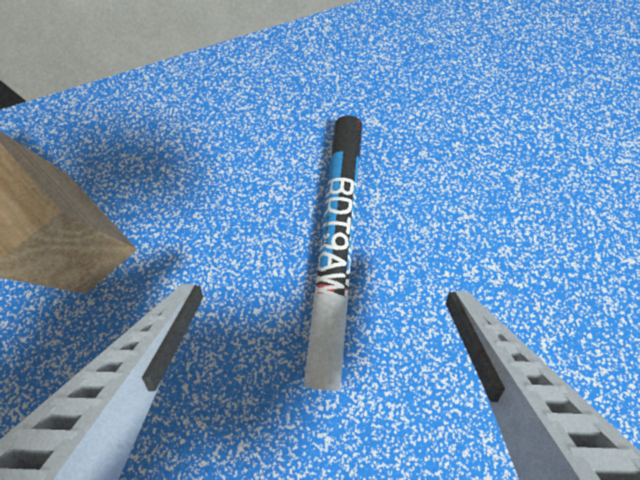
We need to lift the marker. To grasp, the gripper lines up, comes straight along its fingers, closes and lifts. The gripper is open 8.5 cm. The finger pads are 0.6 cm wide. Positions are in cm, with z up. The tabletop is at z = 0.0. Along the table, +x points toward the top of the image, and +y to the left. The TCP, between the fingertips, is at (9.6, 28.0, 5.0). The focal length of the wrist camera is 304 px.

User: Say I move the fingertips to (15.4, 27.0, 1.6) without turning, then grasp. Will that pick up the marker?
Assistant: No.

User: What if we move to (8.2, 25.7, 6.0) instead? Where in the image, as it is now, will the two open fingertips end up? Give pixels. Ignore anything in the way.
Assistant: (260, 333) and (544, 341)

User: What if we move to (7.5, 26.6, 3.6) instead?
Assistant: (247, 353) and (479, 360)

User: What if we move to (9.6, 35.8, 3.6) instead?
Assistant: (20, 296) and (234, 302)

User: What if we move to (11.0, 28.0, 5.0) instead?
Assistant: (207, 252) and (441, 257)

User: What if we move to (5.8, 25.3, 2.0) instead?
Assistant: (285, 395) and (497, 402)

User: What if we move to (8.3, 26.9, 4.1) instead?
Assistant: (237, 328) and (472, 335)

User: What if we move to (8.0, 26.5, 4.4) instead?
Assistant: (245, 338) and (490, 345)
